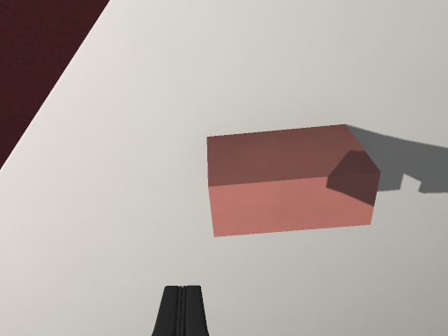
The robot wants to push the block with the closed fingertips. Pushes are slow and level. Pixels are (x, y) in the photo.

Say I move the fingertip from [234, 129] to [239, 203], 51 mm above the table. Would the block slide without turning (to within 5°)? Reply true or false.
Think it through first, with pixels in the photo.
In the photo, it goes mostly down.
The center of mass is at [283, 177]. Projected to the push's height, it's at [286, 188].
The push's line passes left of the center of mass.
Pushing down, left of the center of mass, turns it counterclockwise.
Answer: false
